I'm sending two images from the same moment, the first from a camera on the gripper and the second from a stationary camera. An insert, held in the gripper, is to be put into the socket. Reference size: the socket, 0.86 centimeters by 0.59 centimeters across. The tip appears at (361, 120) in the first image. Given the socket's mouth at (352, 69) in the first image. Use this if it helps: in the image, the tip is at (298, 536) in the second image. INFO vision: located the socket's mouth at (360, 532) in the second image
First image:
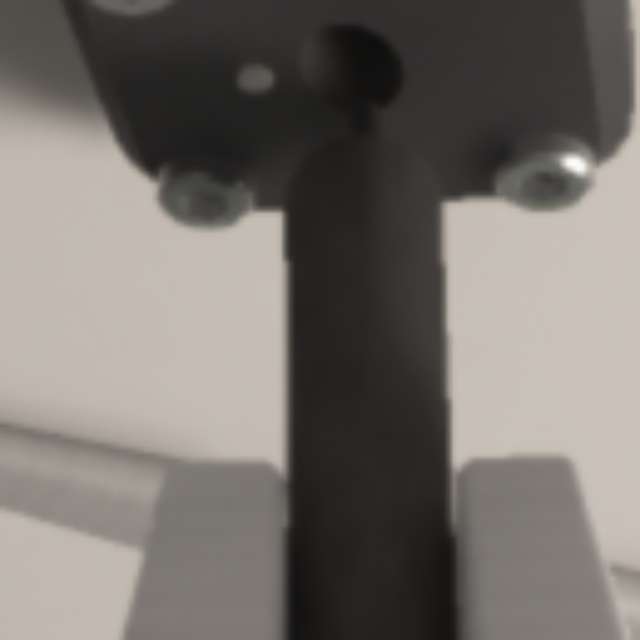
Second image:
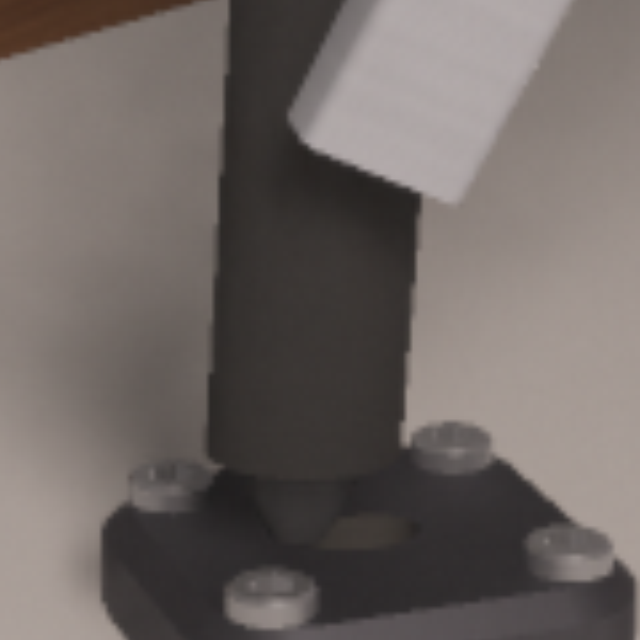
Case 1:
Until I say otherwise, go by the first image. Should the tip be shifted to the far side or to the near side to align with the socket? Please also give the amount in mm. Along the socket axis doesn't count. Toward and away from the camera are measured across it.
4.5 mm to the near side

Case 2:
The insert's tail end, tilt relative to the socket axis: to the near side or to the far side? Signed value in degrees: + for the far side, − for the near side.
-2.9

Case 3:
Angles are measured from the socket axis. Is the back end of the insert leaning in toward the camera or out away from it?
toward

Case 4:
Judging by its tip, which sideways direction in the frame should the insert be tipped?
Right

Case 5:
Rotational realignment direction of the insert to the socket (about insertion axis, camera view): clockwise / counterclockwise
counterclockwise

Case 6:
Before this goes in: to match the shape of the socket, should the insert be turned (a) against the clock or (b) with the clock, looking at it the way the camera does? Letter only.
a
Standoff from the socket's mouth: 0.3 mm
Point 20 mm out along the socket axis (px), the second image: (362, 257)
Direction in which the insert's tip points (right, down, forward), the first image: [0.00, -0.87, 0.49]
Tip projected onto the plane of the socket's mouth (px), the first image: (361, 116)
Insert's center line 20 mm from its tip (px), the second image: (316, 265)
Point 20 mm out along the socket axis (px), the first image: (335, 364)
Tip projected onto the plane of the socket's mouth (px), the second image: (298, 540)

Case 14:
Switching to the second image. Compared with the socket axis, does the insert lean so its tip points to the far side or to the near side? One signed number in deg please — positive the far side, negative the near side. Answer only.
2.8

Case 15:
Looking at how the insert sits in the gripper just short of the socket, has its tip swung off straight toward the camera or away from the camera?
Its tip has swung 2.8° away from the camera.

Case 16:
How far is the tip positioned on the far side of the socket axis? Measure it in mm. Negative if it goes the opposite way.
-1.5
